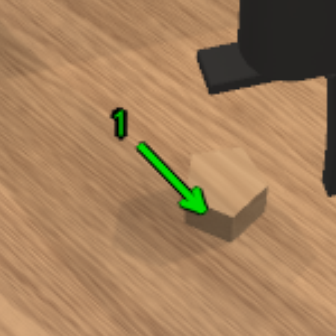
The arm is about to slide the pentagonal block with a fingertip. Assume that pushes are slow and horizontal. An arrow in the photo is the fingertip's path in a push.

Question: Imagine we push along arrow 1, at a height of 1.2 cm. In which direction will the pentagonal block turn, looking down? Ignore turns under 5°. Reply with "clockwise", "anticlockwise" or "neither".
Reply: anticlockwise
